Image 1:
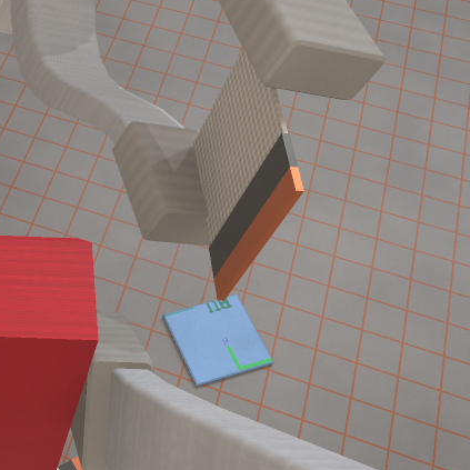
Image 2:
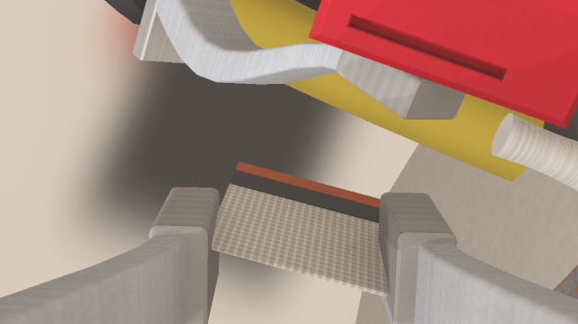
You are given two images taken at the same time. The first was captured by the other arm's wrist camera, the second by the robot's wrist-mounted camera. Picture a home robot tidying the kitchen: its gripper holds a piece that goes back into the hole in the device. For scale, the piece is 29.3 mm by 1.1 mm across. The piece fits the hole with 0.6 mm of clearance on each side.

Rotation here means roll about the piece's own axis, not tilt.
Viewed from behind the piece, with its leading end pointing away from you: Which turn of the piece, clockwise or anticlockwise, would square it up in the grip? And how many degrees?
anticlockwise, 12 deg
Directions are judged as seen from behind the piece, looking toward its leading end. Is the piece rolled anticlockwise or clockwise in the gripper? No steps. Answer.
clockwise
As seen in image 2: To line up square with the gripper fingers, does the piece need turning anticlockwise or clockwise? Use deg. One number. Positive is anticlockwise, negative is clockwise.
+12
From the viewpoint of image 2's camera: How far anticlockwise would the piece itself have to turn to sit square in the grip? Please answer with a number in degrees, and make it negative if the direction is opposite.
+12
